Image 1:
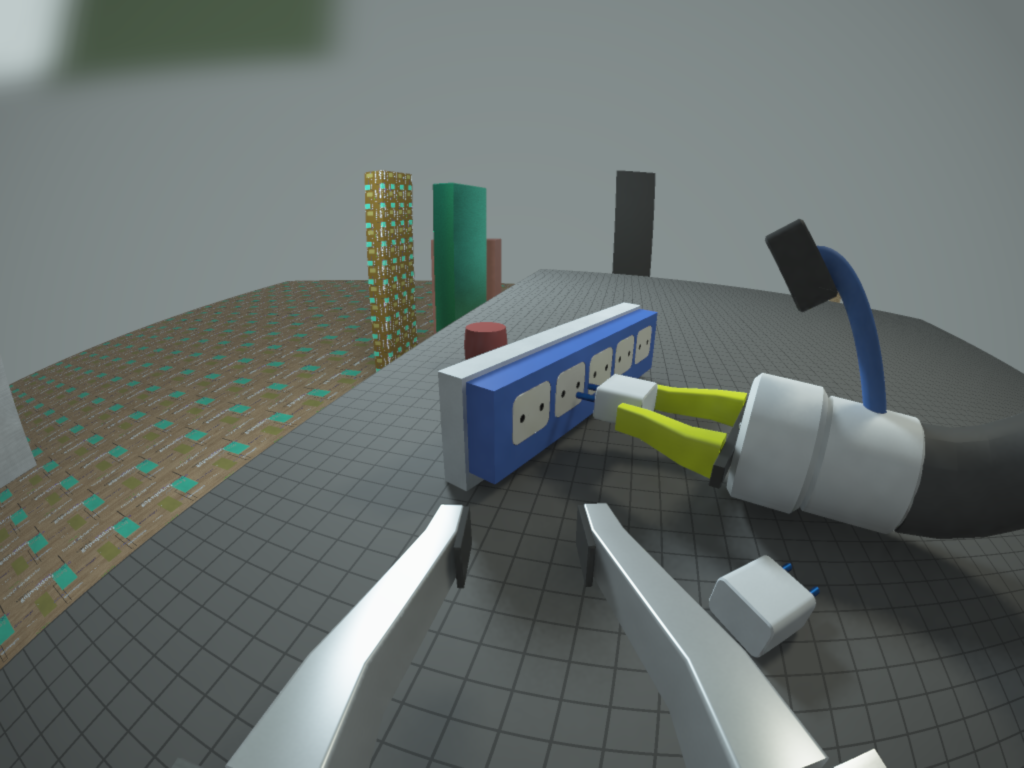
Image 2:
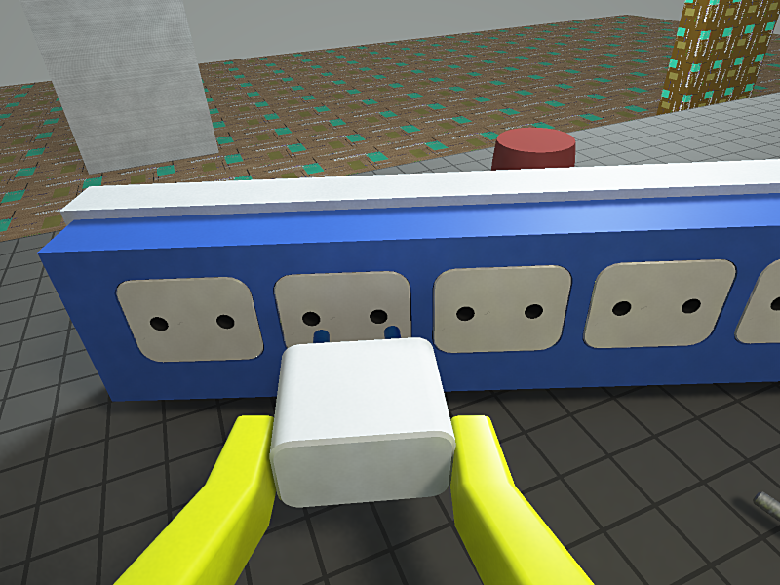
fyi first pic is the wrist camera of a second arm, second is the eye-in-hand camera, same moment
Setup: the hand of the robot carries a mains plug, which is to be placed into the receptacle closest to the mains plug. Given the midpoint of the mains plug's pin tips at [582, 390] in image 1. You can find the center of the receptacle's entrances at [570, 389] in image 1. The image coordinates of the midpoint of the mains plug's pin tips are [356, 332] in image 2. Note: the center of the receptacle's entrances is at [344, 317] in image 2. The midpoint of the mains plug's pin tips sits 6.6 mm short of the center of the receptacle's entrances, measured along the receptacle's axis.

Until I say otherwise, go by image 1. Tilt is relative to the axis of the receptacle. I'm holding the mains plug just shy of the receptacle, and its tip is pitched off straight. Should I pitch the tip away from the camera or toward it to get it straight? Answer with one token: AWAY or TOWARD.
AWAY

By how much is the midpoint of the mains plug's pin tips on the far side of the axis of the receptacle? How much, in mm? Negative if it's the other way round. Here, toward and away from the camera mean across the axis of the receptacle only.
3.4

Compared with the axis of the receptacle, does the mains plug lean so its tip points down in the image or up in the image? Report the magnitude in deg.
2.1° down

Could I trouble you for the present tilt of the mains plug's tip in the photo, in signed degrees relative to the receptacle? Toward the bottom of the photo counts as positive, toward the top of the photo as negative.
+2.1°

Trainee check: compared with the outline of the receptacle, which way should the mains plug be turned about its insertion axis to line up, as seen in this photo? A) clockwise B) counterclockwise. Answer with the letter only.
B

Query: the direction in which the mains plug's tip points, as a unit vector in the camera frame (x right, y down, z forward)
[-0.85, -0.21, 0.49]

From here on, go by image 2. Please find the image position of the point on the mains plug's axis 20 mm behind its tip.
[359, 385]

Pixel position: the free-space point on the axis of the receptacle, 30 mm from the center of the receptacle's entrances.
[335, 396]

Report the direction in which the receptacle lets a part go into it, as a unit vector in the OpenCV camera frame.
[0.00, -0.57, 0.82]

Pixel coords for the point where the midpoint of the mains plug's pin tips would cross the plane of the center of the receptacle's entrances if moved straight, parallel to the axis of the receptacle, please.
[358, 317]

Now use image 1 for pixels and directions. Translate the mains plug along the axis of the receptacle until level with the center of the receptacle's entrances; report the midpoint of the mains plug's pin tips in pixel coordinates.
[573, 387]
